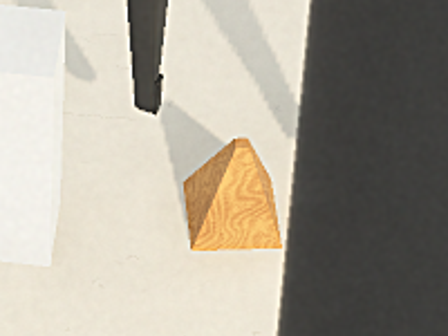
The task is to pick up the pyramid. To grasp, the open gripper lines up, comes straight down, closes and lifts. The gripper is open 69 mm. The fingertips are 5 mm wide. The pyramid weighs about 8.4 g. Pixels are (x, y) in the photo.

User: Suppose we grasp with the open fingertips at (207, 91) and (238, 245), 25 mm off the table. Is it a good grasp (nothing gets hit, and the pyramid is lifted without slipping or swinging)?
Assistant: Yes
